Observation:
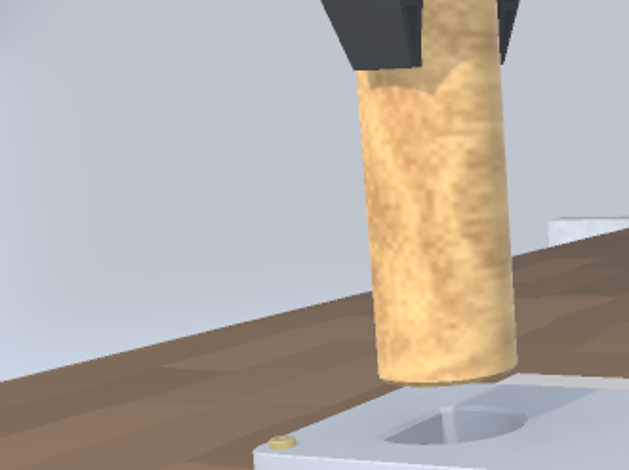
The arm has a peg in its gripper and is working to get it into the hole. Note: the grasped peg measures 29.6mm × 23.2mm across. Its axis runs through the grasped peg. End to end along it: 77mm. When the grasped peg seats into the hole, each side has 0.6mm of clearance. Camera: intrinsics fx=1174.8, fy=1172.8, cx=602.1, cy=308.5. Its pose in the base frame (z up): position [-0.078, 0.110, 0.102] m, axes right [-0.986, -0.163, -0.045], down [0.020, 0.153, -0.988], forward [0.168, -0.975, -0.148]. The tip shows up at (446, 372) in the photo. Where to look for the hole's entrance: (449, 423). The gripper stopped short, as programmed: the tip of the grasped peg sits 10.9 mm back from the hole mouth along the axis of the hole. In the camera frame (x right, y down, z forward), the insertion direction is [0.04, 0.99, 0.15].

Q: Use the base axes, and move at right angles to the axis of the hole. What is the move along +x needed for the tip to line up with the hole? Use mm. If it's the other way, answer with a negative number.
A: 0.0
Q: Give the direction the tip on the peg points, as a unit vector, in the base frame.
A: [0.00, 0.00, -1.00]
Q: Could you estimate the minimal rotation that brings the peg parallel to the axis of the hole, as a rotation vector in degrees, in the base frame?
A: [0, 0, 0]
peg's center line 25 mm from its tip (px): (438, 252)
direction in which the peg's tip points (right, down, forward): [0.04, 0.99, 0.15]
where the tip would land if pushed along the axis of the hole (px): (449, 423)
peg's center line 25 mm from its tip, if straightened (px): (438, 252)
